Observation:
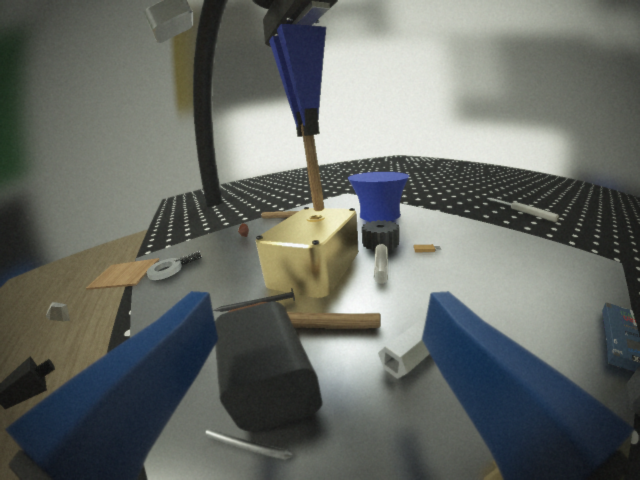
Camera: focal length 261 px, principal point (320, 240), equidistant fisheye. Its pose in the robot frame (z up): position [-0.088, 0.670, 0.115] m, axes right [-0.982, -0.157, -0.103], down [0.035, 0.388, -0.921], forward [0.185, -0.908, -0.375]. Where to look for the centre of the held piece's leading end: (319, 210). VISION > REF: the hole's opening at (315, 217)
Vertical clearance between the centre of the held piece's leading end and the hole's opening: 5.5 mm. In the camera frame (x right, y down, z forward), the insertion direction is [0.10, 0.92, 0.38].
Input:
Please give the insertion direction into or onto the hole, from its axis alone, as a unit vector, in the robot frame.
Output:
[0.00, 0.00, -1.00]
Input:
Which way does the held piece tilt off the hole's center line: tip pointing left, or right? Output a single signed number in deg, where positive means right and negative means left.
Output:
2
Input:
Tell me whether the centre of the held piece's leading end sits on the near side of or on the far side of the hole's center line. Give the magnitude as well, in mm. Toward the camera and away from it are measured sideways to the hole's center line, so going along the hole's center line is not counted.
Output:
Unclear from this view: probably between 7.0 mm to the near side and 6.0 mm to the far side. I'd look again from closer, or from another side.
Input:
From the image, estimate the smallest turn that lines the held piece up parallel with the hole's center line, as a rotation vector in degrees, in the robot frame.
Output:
[2, -2, 0]
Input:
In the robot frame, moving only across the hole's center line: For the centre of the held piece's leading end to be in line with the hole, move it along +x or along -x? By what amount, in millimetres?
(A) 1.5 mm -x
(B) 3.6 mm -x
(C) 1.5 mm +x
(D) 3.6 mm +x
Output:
D
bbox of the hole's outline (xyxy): [309, 215, 321, 219]
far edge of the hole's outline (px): (315, 215)
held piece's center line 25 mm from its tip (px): (315, 183)
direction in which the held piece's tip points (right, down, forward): [0.14, 0.91, 0.39]
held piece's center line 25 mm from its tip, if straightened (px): (316, 183)
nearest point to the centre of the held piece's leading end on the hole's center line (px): (314, 211)
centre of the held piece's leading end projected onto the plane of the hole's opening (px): (319, 215)
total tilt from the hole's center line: 2°
